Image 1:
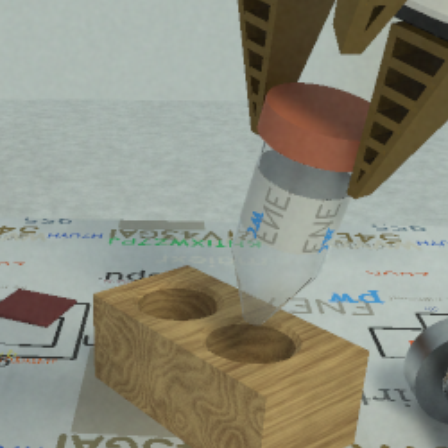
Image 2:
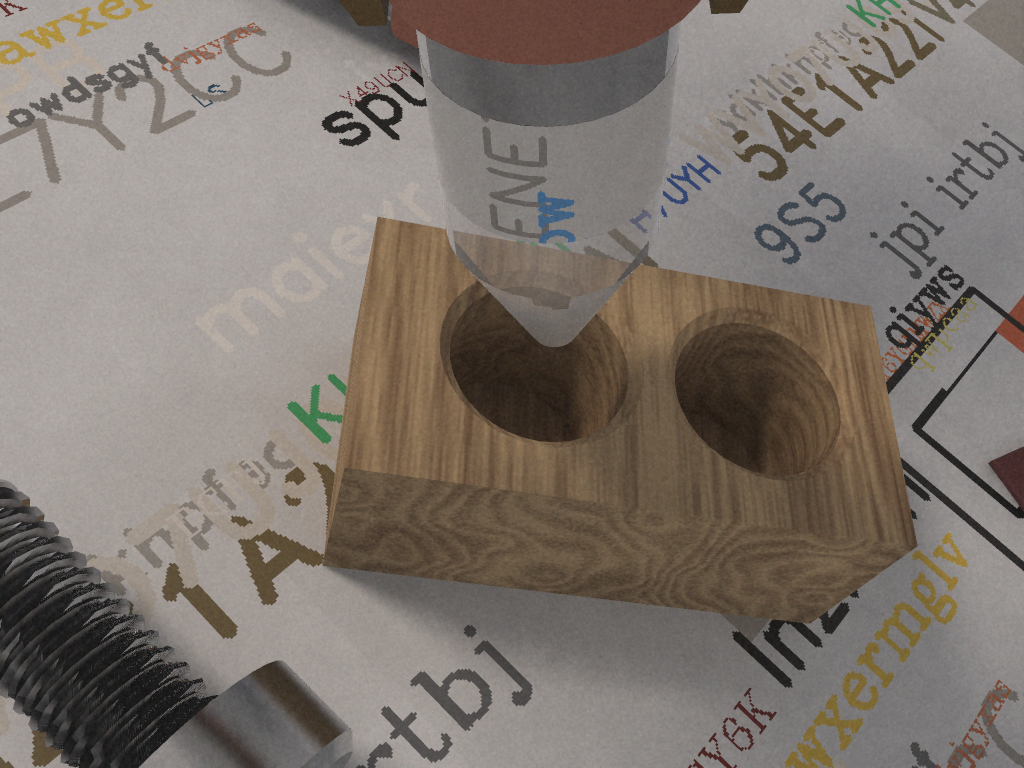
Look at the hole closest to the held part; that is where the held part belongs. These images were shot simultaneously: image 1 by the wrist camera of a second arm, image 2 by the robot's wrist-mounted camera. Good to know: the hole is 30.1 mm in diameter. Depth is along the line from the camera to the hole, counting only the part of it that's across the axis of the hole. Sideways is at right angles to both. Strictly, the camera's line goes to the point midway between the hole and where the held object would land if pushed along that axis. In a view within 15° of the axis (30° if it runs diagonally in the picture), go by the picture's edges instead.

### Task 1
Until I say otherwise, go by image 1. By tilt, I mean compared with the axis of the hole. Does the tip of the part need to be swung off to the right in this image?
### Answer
Yes.
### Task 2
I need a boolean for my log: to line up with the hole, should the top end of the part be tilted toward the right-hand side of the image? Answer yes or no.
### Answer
no
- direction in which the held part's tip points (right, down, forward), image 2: [0.04, 0.54, 0.84]
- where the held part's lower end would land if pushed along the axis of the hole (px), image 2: x=541, y=355
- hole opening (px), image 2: x=543, y=354
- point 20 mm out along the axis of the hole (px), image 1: x=255, y=284
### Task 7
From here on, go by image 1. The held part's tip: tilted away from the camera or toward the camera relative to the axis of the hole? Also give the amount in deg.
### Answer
away, 11°
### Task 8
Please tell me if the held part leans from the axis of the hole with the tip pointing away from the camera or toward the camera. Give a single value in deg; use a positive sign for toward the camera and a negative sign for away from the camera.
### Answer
-11
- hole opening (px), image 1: x=250, y=338
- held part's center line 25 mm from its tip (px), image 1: x=275, y=258
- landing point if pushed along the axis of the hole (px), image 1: x=251, y=338
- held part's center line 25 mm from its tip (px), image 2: x=552, y=219
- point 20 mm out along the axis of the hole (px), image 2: x=579, y=279
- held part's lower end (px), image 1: x=253, y=318
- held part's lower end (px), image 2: x=554, y=328
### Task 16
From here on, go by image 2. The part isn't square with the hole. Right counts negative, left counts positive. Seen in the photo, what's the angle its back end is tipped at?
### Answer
15°
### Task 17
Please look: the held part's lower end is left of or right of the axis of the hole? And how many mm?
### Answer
0 mm
